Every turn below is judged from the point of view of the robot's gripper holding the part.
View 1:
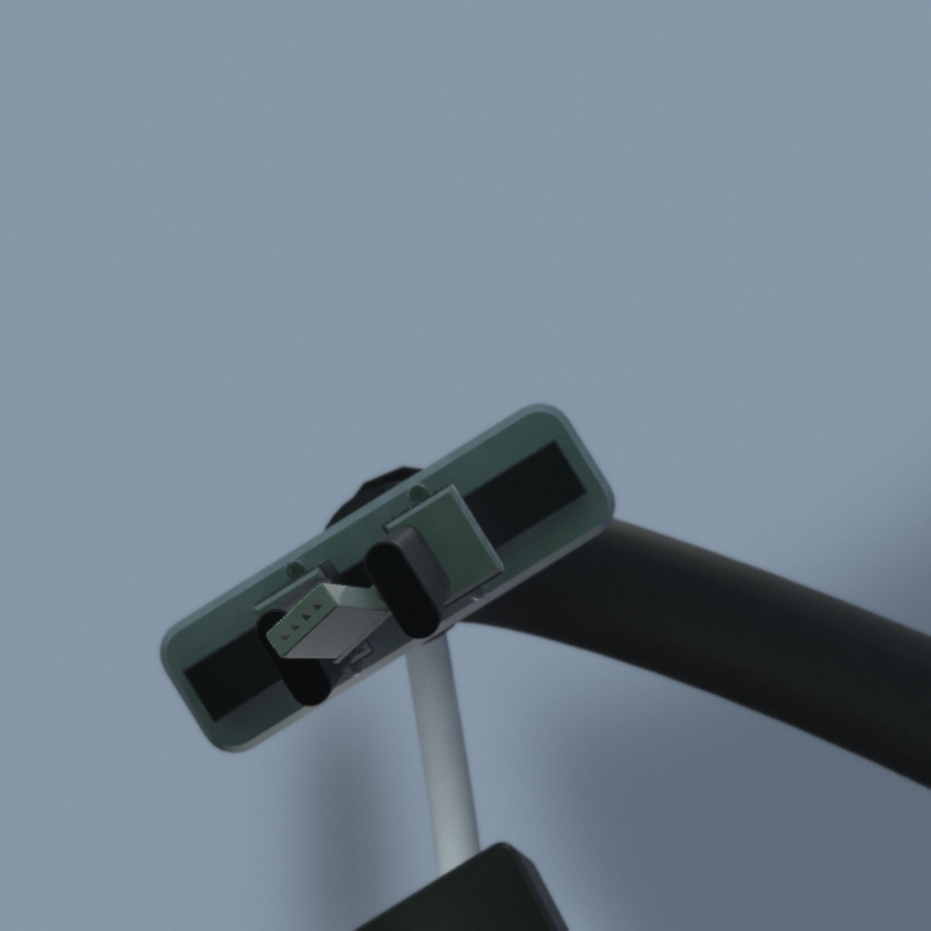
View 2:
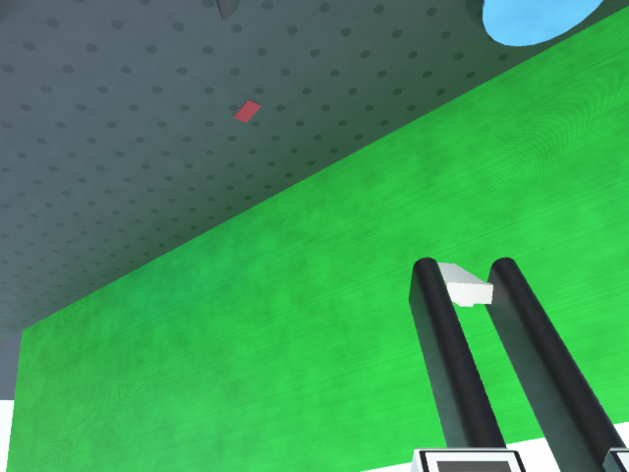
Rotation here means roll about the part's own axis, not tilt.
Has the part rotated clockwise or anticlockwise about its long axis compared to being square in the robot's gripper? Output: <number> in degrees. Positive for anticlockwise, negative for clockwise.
-7.8

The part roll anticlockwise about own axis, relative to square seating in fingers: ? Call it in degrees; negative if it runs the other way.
-7.8
